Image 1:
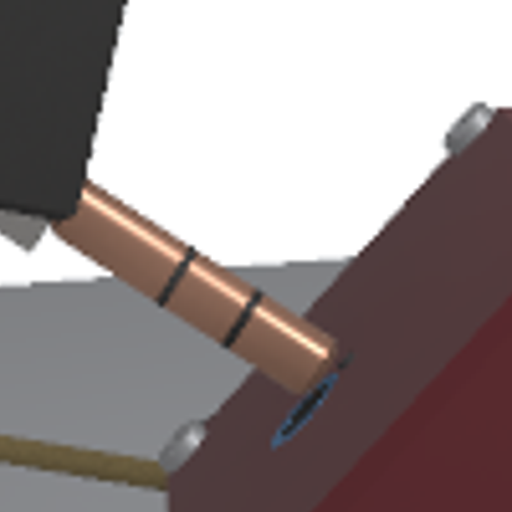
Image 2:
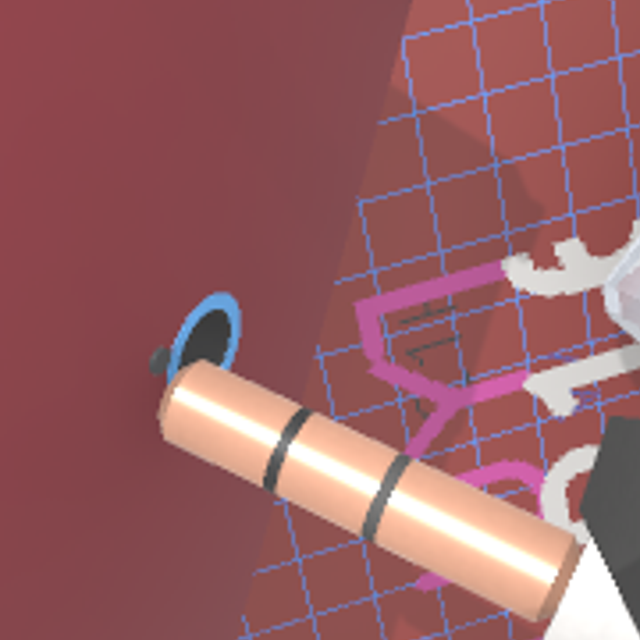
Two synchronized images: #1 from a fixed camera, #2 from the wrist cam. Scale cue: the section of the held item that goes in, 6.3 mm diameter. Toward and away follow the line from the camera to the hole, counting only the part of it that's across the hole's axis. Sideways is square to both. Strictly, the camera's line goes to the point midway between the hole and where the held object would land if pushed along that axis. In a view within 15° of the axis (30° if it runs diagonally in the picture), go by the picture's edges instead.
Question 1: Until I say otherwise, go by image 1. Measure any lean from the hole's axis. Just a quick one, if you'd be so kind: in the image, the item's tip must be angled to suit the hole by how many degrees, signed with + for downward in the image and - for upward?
+9°
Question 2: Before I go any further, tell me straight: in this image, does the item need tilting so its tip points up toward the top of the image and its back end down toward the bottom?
No
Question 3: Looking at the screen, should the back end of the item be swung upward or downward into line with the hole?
upward
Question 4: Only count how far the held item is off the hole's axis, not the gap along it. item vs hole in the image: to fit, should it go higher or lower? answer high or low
low
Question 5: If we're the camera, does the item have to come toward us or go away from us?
toward us
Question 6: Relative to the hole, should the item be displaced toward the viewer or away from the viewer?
Toward the viewer
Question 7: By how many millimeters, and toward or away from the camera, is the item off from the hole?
2.3 mm away from the camera.
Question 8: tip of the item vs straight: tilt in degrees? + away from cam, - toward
-7°
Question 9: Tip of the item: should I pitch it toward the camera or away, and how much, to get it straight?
Away, 7°
